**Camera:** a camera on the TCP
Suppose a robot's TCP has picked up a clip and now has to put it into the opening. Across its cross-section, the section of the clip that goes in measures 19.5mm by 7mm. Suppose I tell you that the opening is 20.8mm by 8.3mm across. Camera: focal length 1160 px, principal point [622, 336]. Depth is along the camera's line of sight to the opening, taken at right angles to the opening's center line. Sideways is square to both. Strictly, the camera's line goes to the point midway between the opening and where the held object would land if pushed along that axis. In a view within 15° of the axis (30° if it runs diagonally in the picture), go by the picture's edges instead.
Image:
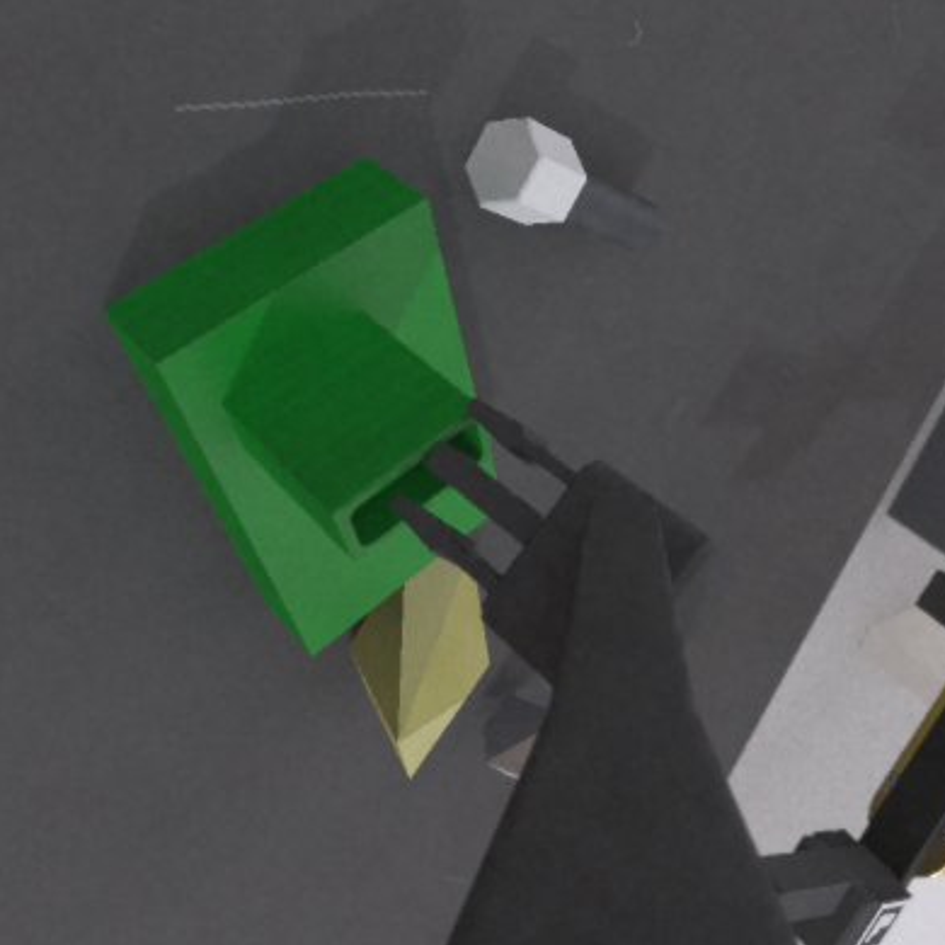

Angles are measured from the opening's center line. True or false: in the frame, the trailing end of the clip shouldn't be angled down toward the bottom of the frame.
False
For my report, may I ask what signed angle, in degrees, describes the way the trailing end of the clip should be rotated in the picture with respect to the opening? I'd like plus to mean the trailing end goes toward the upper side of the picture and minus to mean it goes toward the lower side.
-2°
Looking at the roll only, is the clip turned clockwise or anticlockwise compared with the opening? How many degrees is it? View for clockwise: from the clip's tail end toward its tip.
Anticlockwise, 25 degrees
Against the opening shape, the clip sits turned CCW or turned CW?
CCW
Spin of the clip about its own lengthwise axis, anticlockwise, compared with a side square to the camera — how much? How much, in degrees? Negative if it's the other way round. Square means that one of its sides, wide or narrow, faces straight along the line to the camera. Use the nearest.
4
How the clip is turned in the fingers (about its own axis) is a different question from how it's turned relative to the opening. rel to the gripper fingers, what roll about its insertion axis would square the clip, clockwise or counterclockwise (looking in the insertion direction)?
clockwise
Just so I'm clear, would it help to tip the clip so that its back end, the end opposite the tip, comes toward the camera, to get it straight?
No
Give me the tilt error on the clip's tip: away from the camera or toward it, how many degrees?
Away from the camera, 6°
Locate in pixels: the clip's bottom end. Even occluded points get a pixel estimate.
[446, 460]
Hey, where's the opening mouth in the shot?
[419, 484]
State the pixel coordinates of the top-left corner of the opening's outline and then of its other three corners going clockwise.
[347, 514], [475, 419], [485, 457], [362, 551]
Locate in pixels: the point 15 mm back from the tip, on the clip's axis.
[517, 517]
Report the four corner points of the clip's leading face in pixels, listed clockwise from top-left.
[472, 395], [500, 417], [420, 523], [389, 505]
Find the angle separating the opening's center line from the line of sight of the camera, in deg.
55 degrees
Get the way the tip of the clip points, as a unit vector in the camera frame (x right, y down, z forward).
[-0.68, -0.41, 0.61]
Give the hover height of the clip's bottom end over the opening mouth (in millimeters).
1 mm
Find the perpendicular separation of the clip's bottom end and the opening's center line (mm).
5 mm
